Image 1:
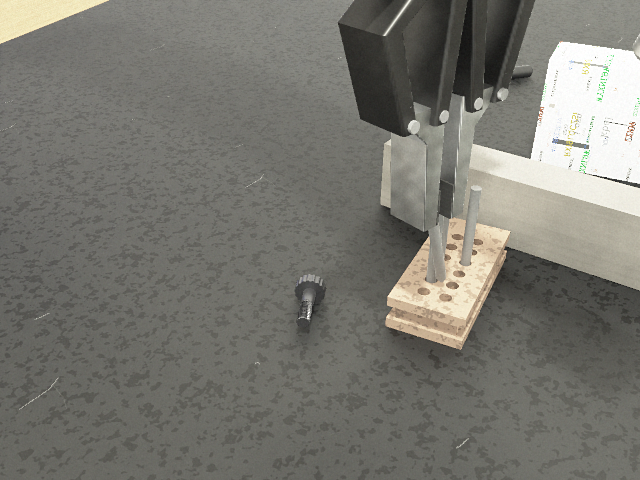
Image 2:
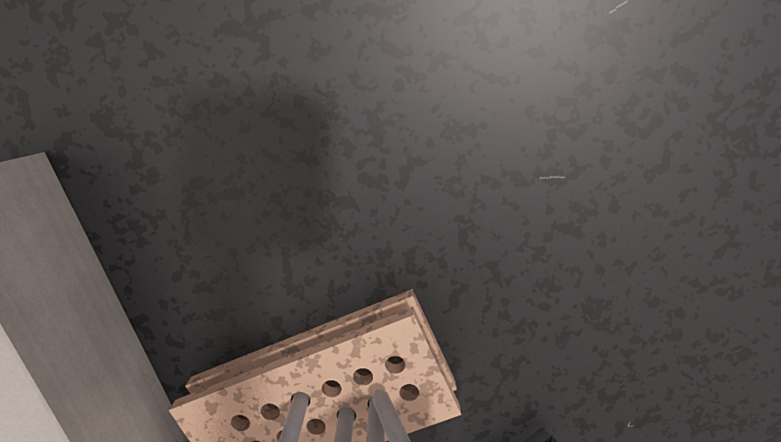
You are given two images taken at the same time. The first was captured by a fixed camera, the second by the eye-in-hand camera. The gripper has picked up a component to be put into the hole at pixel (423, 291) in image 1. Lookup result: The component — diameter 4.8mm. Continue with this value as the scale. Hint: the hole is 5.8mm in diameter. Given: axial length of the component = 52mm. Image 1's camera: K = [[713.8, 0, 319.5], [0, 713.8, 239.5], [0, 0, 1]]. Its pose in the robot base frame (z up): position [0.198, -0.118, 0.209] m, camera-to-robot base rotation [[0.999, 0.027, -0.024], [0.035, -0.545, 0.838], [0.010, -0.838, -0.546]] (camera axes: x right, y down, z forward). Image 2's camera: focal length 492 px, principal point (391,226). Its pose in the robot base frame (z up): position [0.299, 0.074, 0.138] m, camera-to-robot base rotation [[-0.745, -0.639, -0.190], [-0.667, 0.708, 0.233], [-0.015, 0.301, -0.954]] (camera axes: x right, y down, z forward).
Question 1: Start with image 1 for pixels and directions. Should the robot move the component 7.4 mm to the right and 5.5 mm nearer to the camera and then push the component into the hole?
No. That move goes the wrong way. Tilt the component's back end 11 deg to the right and 14 deg further from the camera, pivoting on its tip. Move the component 7.4 mm to the left and 5.5 mm nearer to the camera. Then guide it straight in.
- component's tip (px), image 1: (441,280)
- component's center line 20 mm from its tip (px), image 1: (437,250)
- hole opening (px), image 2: (409,392)
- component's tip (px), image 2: (377,392)
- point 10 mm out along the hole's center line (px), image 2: (409,415)
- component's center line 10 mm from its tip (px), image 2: (387,414)
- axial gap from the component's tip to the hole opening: 3.0 mm
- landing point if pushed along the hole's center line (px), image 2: (378,385)
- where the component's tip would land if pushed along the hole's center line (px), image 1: (441,286)
